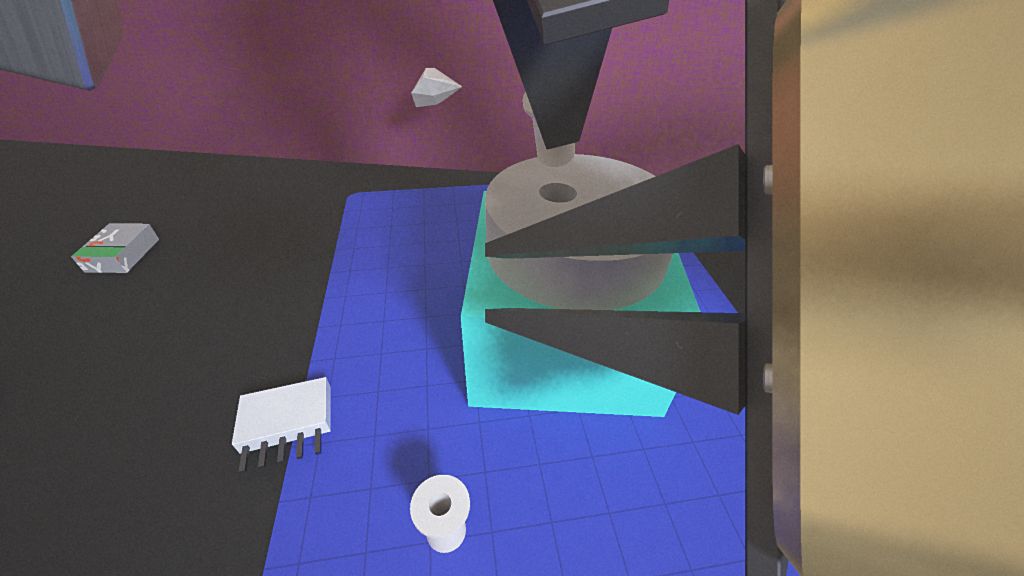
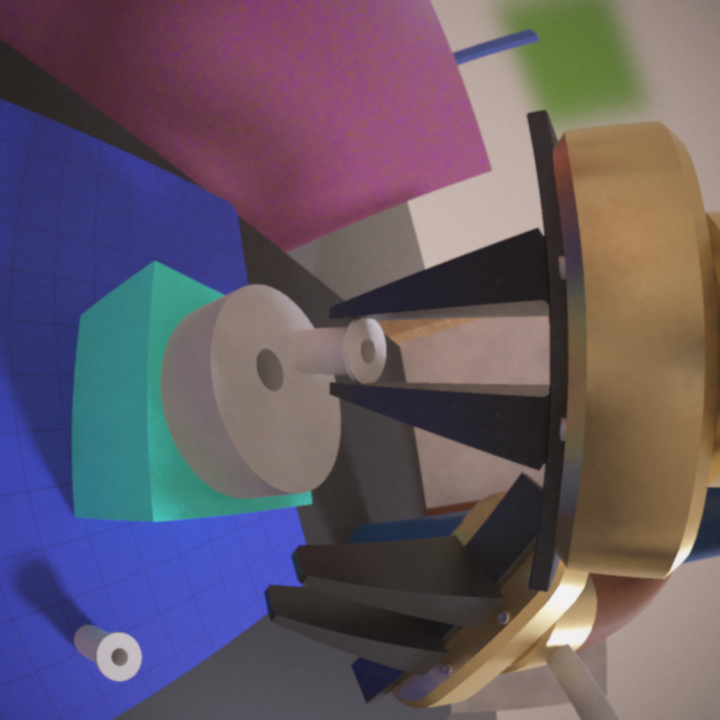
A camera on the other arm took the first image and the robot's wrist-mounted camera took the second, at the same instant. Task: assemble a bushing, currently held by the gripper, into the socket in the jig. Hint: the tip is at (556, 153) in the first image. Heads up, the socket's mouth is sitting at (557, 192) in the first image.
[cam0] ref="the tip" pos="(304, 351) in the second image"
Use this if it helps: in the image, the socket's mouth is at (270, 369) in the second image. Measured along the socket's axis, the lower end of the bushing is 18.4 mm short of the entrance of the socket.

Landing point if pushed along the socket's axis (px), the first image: (552, 190)
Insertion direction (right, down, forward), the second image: [-0.88, 0.27, 0.38]

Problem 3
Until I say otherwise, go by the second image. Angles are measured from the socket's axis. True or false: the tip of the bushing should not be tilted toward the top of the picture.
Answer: True

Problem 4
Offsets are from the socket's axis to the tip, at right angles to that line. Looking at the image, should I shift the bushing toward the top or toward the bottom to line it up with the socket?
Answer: Shift it toward the bottom of the image.

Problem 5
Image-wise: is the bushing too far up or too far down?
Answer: Too far up
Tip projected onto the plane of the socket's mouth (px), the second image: (266, 364)
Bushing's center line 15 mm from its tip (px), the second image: (336, 351)

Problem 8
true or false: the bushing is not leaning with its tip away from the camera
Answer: false

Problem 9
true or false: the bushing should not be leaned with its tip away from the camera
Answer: true

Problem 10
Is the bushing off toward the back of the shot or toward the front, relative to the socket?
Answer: Toward the front
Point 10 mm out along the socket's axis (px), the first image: (560, 172)

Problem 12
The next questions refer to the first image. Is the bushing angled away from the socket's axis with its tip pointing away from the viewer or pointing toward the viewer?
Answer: Away

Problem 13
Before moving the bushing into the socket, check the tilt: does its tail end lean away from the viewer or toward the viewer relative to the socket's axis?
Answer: Toward

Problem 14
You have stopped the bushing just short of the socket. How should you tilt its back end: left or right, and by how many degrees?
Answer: Right, 8°

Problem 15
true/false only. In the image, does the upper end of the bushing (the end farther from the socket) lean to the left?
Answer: true
